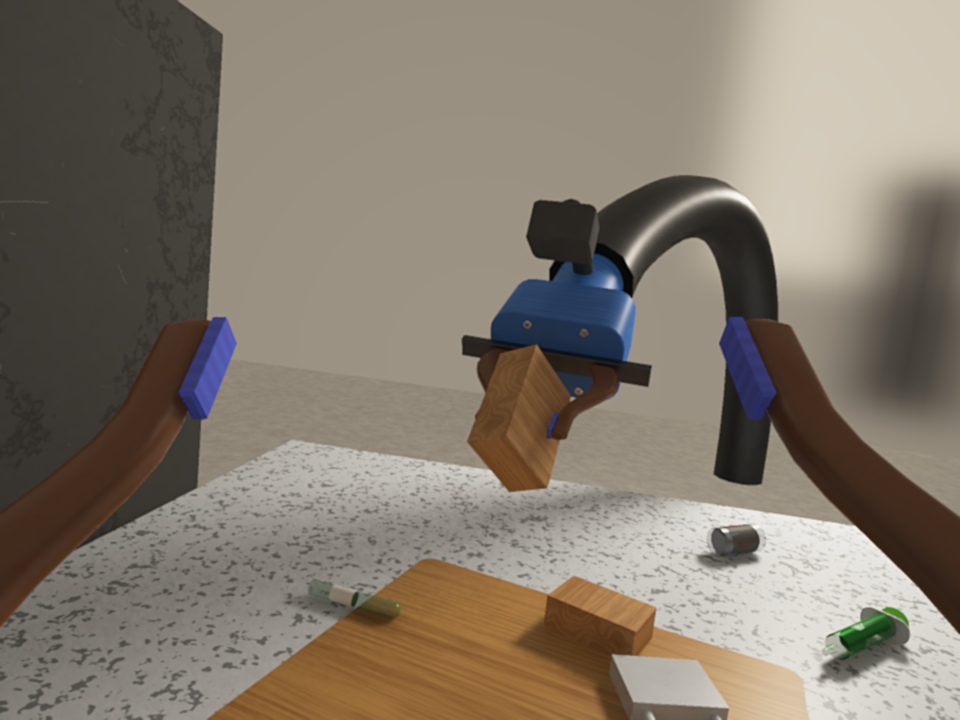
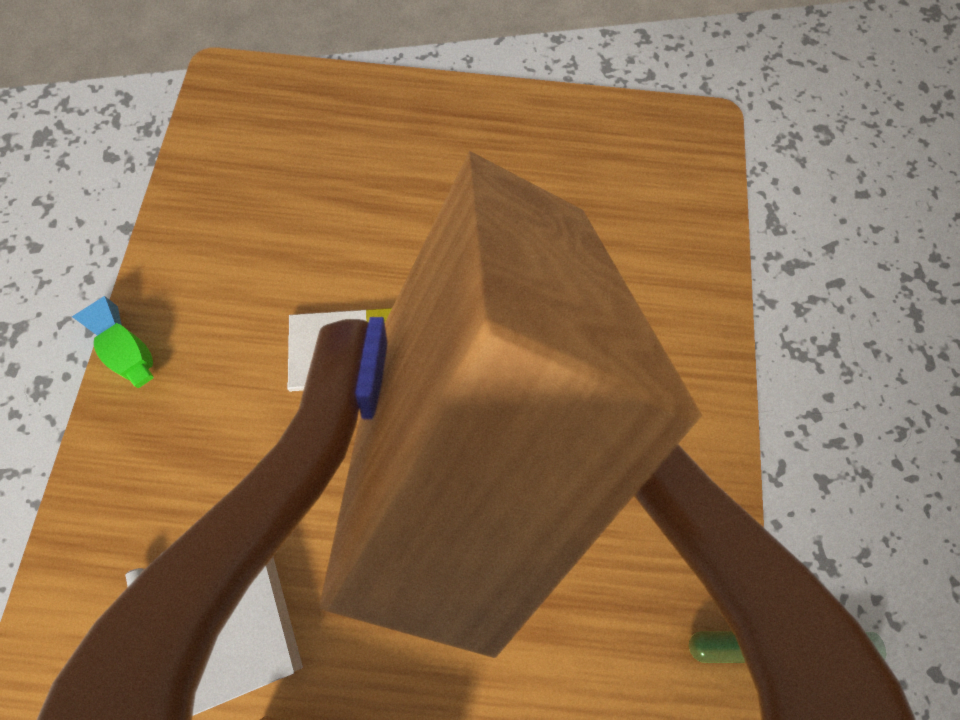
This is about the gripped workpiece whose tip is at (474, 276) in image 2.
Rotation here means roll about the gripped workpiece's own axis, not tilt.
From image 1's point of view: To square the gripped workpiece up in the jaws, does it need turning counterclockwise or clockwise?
Clockwise

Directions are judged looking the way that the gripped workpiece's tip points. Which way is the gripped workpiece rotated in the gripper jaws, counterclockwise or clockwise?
Clockwise

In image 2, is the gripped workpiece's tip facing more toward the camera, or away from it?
Away

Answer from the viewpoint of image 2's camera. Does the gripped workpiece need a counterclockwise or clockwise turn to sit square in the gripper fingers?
Counterclockwise

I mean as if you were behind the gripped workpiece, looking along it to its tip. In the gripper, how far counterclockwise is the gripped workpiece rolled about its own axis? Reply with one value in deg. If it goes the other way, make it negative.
-27
